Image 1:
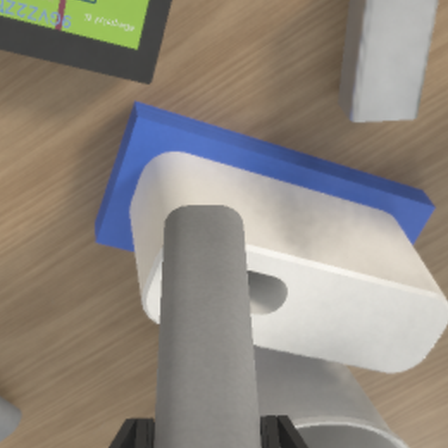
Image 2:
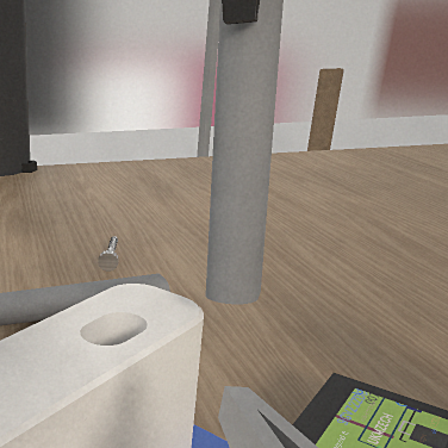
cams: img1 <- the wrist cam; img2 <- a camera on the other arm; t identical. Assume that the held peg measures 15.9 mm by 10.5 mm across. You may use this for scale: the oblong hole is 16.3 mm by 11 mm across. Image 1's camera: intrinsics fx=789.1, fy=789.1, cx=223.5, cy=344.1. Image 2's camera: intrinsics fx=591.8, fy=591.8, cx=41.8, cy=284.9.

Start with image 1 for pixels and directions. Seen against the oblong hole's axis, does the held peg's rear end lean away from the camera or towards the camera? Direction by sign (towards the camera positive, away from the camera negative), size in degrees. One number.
-2

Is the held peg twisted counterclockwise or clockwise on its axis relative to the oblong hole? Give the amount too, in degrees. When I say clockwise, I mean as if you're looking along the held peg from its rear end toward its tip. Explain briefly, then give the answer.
Across its tip, its midline runs from (164, 227) to (243, 226)
Matched to the oblong hole, that would run from (166, 215) to (240, 238)
So it's rolled about 22° counterclockwise
Answer: 22° counterclockwise

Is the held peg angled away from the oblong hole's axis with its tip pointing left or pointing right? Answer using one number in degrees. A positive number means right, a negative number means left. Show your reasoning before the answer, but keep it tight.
Tip at (204, 227)
50 mm back along its center line: (207, 415)
If it were straight, that would be at (250, 398)
The difference has a component of 46.9 px left
At about 6.59 px/mm, that's 46.9 / 6.59 = 7.1 mm
Its rear end leans asin(7.1 / 50) = 8° that way, so its tip points right
Answer: 8

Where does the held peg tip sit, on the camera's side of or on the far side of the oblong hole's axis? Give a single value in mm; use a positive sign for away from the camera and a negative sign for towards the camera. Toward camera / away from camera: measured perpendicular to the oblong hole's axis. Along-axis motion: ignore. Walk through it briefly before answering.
Image 1: tip at (204, 227), oblong hole at (253, 293)
Image 2: tip at (233, 292), oblong hole at (113, 328)
Let g be the gap along the axis, d the offset away from image 1's camera, and s the offset to the right in image 1
s ≈ -6.0 mm
In image 1 it looks -15.4 mm out along the axis: 0.61 g + 0.79 d + 0.02 s = -15.4
In image 2 it looks 8.3 mm out along the axis: 0.88 g + 0.03 d - 0.48 s = 8.3
Solving: g = 7.0 mm, d = -24.7 mm
Answer: -24.7

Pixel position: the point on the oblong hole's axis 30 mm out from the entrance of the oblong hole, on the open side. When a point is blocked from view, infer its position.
(281, 381)

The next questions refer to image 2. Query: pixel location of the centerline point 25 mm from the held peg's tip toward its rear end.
(240, 173)

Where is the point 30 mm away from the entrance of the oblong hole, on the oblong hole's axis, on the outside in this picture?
(117, 193)

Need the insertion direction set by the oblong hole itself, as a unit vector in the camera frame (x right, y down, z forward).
[0.03, 0.91, 0.42]

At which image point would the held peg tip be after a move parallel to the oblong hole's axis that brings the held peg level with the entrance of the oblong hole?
(229, 321)

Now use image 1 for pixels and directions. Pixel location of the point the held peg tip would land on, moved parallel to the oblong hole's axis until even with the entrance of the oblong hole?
(199, 209)
